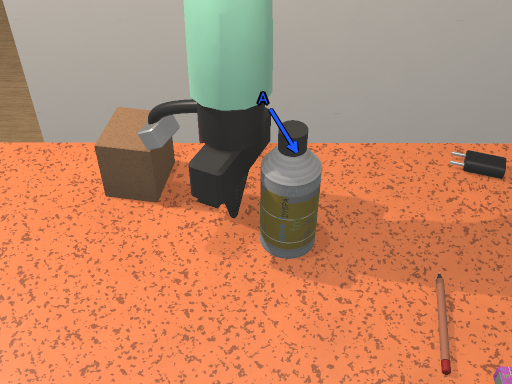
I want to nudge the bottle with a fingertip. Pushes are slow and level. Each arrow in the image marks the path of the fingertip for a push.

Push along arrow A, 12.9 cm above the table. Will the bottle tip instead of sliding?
Yes
